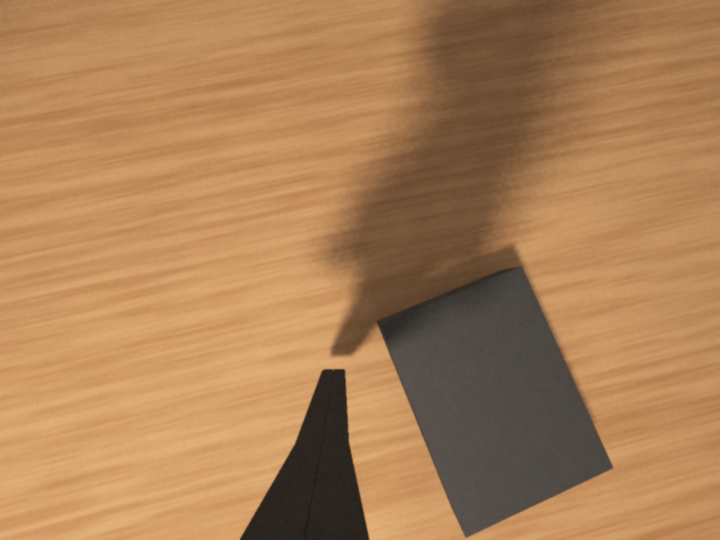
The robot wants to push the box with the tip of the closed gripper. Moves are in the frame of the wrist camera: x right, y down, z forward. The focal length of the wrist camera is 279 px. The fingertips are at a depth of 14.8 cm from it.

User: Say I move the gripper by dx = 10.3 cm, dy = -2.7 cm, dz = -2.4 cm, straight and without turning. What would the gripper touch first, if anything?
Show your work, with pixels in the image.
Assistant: Path of the gripper's tip: (333, 372) to (560, 332)
Height above the table: 1.2 cm to 4.1 cm
After 2.7 cm, a finger hits the box at (394, 361).
Answer: The box

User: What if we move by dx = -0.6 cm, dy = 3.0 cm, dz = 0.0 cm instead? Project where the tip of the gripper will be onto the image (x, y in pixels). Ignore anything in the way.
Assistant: (321, 428)
